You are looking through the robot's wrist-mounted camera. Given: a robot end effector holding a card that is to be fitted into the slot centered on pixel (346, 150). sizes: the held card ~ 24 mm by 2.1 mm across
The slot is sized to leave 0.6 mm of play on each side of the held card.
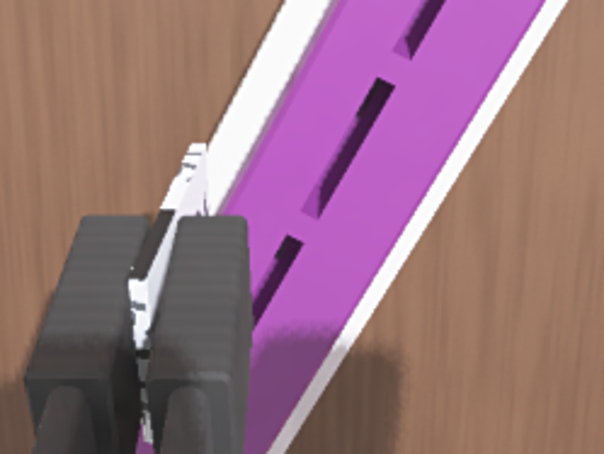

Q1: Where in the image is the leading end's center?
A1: x=203, y=215
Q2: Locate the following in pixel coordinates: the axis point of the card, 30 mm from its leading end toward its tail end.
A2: x=149, y=353
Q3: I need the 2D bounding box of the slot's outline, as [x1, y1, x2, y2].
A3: [299, 76, 396, 220]
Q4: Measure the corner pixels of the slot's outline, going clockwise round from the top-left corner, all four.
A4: x=377, y=76, x=396, y=86, x=317, y=220, x=299, y=211
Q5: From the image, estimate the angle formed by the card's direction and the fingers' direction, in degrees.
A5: 8°
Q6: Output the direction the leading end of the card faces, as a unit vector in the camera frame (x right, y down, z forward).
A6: [0.15, -0.37, 0.92]
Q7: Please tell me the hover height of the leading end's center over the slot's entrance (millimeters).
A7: 8.1 mm
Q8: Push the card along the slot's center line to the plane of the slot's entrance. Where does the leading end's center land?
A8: x=211, y=192
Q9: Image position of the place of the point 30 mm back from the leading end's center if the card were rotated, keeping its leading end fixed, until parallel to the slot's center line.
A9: x=161, y=328
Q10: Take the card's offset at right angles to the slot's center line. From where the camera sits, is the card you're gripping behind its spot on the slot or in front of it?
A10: Behind
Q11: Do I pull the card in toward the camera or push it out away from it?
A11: Pull it in toward the camera, 11.8 mm.
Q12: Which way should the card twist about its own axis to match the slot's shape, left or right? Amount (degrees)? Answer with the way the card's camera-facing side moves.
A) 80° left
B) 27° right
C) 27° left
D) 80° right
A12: B
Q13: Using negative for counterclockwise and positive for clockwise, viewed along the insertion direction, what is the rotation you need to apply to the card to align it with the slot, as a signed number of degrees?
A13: +27°
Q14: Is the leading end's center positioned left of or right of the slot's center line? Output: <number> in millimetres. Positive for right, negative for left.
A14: -18.9
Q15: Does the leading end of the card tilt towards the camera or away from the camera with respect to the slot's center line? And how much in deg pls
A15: Towards, 7°
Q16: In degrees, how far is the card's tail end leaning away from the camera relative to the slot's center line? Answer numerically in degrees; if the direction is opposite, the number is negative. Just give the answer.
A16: 7
